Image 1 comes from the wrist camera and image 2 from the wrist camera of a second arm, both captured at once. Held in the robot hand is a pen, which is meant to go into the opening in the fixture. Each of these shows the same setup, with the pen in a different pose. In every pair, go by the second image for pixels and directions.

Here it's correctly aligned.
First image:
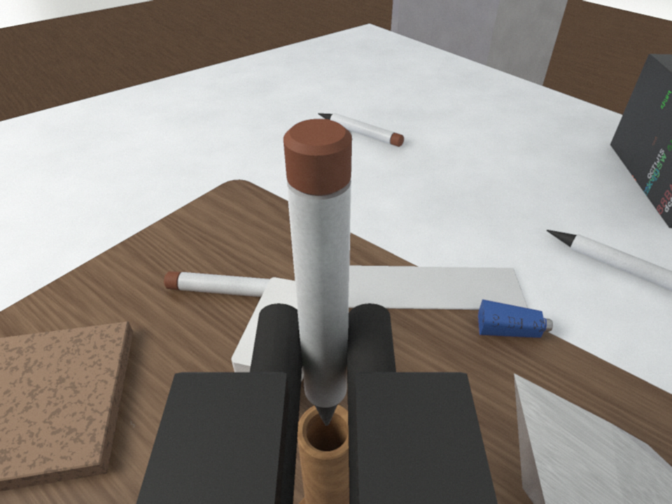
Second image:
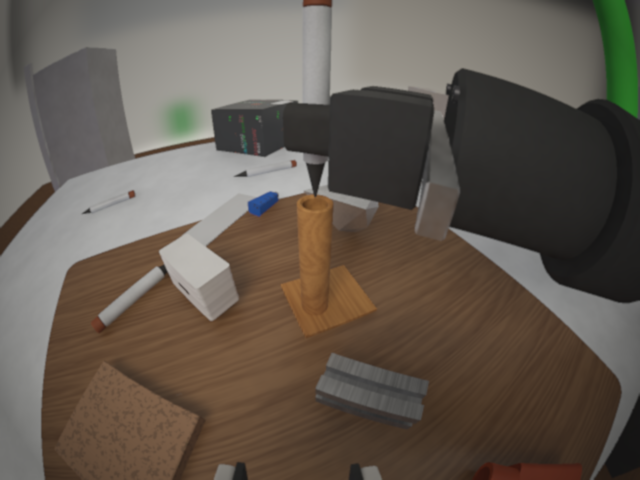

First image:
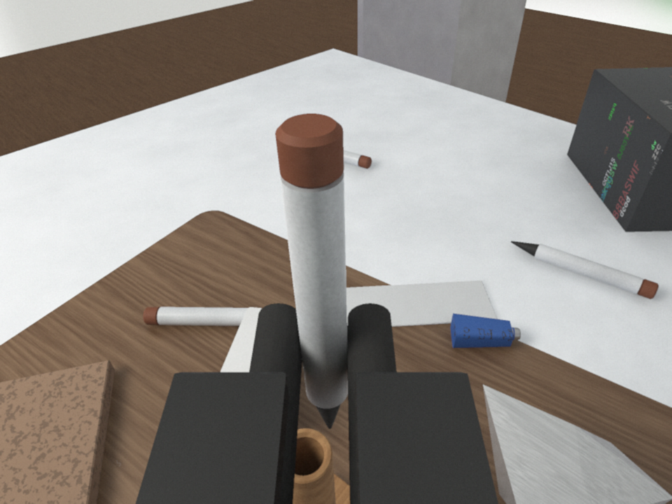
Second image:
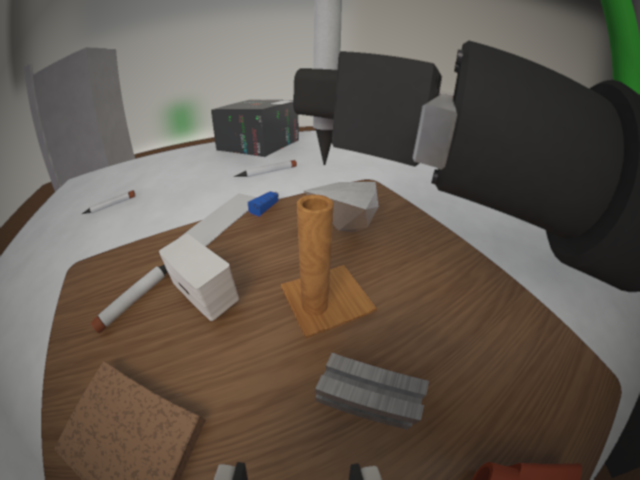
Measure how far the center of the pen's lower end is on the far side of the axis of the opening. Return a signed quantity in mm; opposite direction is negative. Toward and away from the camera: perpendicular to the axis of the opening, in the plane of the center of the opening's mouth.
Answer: 7.0
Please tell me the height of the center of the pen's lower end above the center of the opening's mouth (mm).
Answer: 15.1 mm

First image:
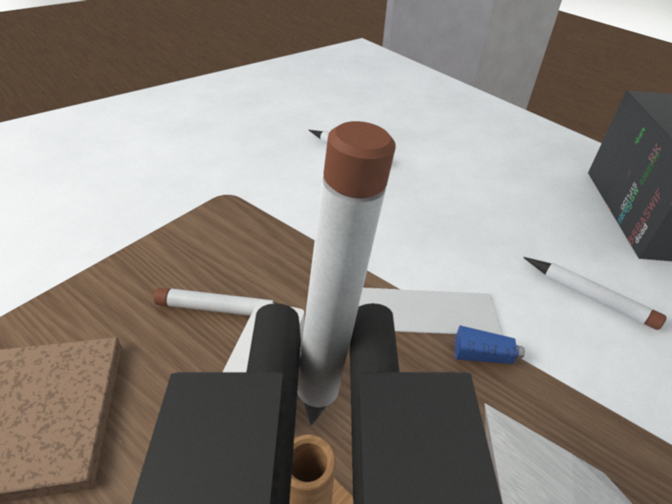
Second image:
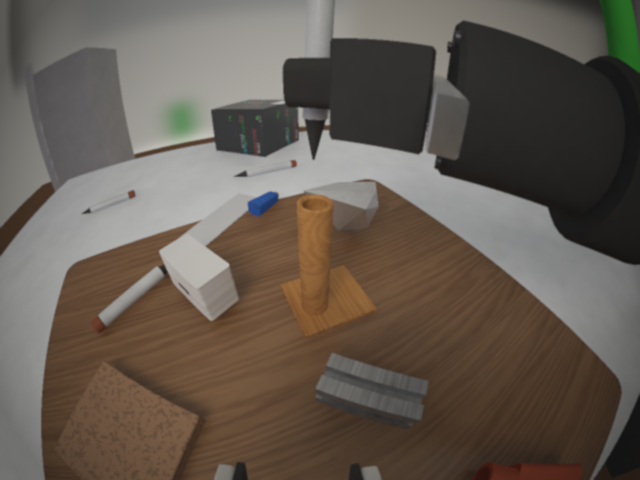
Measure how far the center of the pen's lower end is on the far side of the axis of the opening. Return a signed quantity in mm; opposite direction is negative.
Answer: 1.2
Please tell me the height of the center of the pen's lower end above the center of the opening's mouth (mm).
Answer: 19.7 mm
